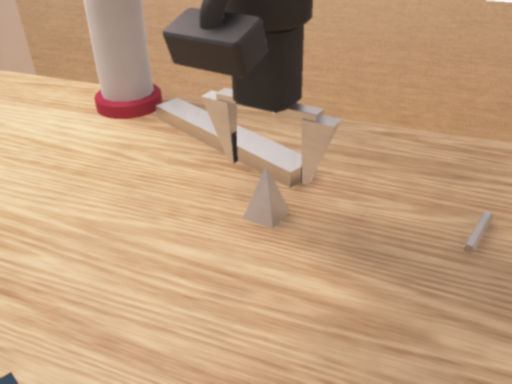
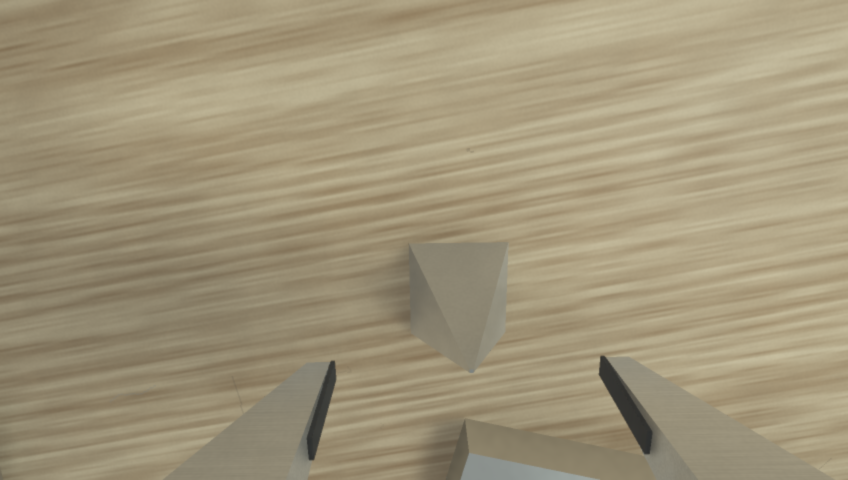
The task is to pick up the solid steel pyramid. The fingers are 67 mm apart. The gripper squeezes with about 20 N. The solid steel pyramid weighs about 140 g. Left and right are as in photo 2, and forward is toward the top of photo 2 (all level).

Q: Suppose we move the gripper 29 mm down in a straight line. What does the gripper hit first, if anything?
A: Nothing
